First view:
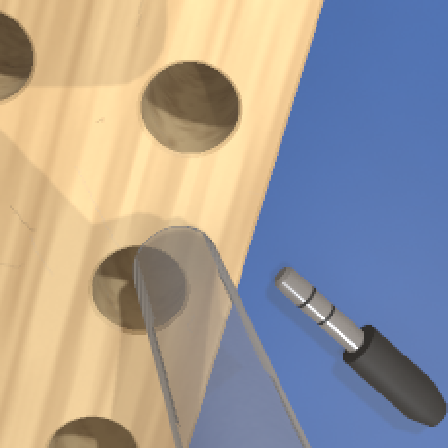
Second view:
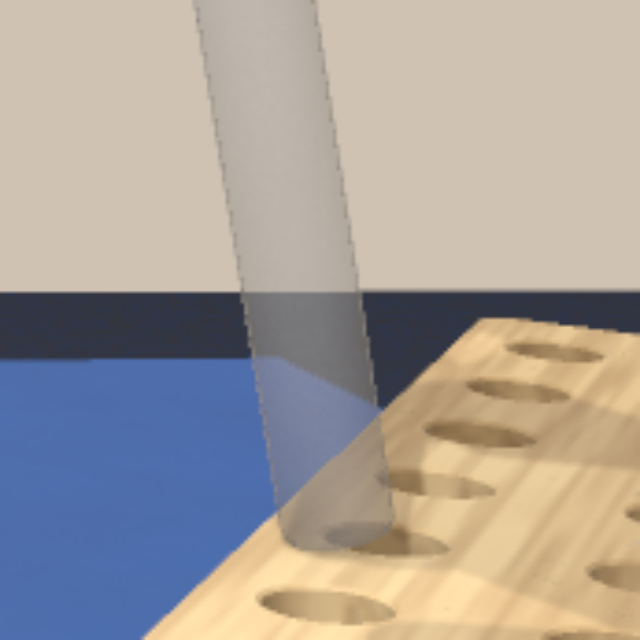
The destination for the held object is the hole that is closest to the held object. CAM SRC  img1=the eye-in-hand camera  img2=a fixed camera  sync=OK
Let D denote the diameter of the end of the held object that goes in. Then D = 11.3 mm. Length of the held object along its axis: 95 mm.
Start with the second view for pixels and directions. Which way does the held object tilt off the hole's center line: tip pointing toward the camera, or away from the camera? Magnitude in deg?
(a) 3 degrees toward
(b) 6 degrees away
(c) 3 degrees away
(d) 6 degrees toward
b
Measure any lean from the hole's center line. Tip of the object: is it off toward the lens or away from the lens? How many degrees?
Away from the lens, 6°
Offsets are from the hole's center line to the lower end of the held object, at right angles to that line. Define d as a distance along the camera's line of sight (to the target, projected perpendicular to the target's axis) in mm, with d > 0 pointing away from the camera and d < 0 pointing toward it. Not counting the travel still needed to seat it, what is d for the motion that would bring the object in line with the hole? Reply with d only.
5
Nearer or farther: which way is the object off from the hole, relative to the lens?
Nearer
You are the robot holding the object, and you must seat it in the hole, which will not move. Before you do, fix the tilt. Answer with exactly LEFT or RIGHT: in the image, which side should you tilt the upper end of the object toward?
RIGHT
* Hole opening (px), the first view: (139, 290)
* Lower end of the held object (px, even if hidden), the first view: (175, 263)
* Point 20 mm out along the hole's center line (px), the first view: (114, 382)
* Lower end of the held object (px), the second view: (339, 532)
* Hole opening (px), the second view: (386, 538)
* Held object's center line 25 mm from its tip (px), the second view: (300, 290)
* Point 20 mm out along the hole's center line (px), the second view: (405, 342)
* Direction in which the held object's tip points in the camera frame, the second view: [0.16, 0.94, 0.31]
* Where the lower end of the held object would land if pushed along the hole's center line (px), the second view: (337, 547)
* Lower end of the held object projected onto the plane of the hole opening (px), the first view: (176, 258)
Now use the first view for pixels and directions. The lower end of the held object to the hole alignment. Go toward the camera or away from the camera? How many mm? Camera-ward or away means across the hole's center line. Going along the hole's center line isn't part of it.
Away, 6 mm
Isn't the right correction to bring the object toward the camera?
No
